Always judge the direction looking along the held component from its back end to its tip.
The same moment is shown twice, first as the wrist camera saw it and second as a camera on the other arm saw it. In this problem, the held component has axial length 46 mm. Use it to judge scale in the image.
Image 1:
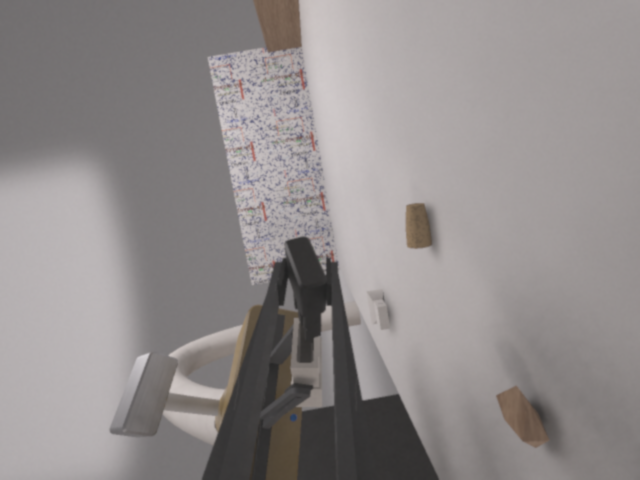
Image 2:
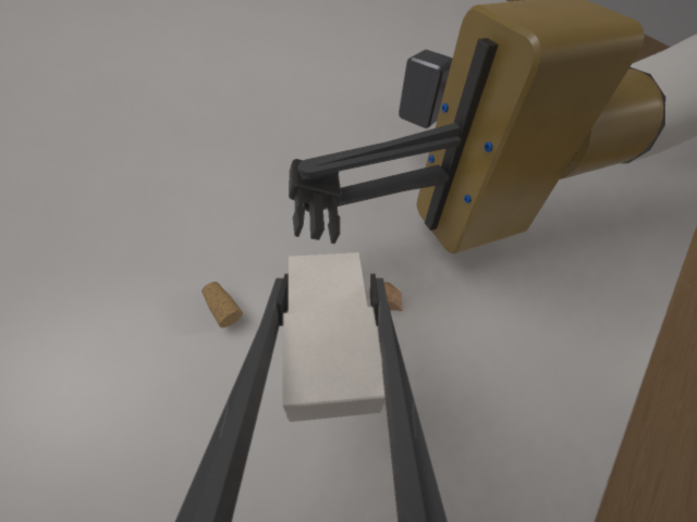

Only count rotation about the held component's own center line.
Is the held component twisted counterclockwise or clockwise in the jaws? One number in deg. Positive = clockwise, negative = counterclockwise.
-20
